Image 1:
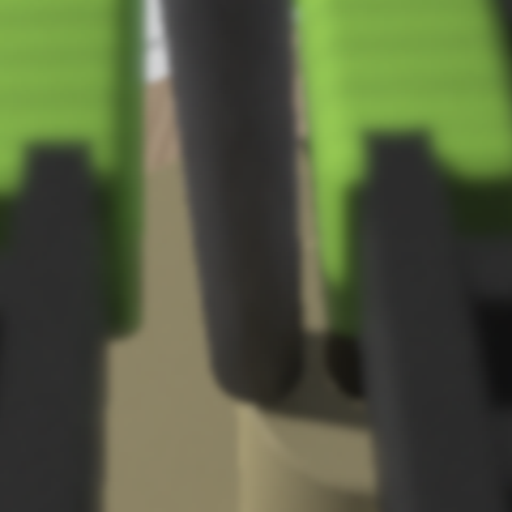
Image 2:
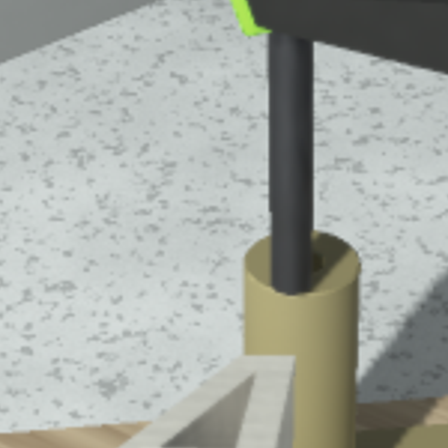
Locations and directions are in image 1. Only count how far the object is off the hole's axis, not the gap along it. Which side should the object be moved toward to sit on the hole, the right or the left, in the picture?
right
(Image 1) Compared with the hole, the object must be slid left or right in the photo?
Right
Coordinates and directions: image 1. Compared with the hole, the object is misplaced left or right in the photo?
Left
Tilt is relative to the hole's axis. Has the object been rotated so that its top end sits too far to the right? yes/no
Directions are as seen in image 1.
no
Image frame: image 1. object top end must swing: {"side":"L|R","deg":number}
{"side":"R","deg":1.6}
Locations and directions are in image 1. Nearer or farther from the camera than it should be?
nearer
